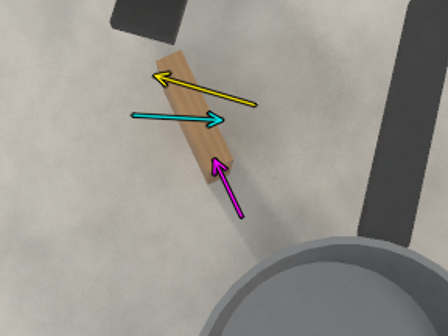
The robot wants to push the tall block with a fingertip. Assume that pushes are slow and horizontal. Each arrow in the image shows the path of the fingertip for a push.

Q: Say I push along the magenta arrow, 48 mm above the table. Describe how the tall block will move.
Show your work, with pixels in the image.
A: The push goes from (241, 216) to (214, 160).
In the image, it goes mostly up.
The center of mass is at (195, 122).
The push's line passes through the center of mass.
Pushing up, through the center of mass, slides it with almost no turn.
Answer: It slides along with almost no turn.
